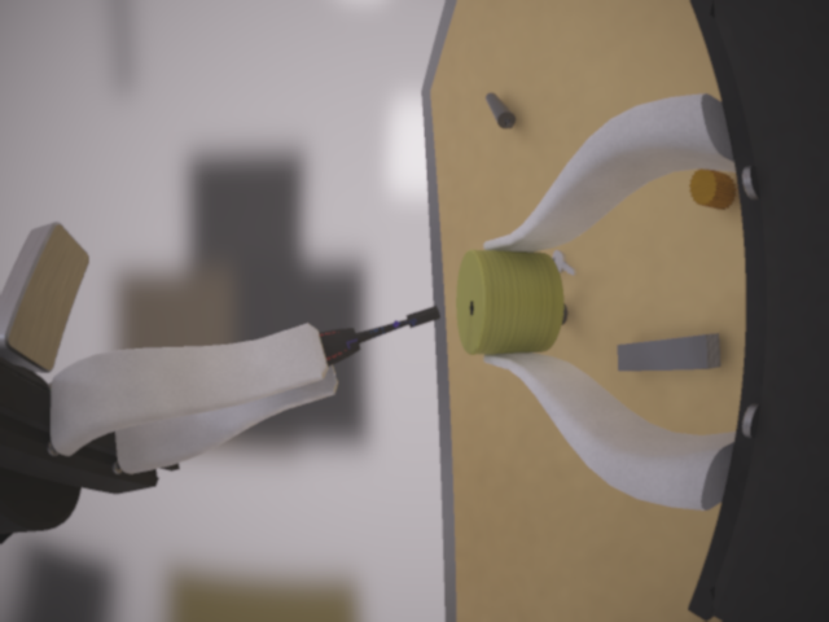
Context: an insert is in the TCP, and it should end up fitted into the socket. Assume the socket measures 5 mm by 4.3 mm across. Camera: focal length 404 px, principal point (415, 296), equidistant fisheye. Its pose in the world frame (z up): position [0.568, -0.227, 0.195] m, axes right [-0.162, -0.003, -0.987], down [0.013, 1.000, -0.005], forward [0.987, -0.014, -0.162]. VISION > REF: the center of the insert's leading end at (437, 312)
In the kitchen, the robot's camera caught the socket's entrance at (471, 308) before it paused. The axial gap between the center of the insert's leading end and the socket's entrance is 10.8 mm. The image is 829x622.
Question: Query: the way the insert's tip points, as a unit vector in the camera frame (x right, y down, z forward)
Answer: [0.94, -0.30, 0.15]
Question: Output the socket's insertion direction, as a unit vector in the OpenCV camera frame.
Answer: [0.99, 0.01, 0.13]
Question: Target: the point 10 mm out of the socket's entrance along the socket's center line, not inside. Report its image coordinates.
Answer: (440, 308)
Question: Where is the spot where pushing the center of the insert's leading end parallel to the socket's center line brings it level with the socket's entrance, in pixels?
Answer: (471, 311)
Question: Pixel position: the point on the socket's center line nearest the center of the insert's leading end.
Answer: (437, 308)
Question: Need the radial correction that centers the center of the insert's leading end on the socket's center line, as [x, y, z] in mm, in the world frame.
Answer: [0.0, -1.2, 0.0]
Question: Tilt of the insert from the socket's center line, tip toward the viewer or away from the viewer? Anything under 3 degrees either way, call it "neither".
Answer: neither
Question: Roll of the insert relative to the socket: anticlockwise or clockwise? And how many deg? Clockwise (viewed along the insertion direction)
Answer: Can't tell exactly from this view: probably between 3 degrees anticlockwise and 43 degrees anticlockwise. I'd look again from closer, or from another side.
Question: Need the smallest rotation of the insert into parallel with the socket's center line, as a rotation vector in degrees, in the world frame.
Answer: [18, 1, -1]
